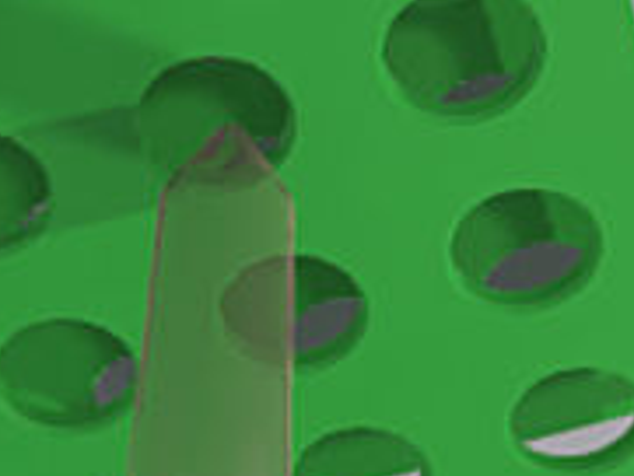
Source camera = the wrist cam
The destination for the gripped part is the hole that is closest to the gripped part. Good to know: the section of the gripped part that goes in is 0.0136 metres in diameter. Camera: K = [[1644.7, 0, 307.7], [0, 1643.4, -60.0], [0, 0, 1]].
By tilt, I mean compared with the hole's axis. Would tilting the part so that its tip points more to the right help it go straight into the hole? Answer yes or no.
no

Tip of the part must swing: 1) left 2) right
1

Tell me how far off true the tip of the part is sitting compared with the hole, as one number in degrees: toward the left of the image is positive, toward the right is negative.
-2.6°

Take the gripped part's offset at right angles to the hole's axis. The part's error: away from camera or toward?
Away from the camera.

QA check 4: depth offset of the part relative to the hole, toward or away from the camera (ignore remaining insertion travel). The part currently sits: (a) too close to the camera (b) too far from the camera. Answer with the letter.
b

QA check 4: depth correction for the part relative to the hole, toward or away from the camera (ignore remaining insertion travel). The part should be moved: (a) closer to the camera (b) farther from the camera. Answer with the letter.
a

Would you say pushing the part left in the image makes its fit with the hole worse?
No

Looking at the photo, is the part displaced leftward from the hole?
No

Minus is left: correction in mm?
-2.0 mm

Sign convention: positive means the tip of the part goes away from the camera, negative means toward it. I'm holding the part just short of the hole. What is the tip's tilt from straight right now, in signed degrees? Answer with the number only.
-3.5
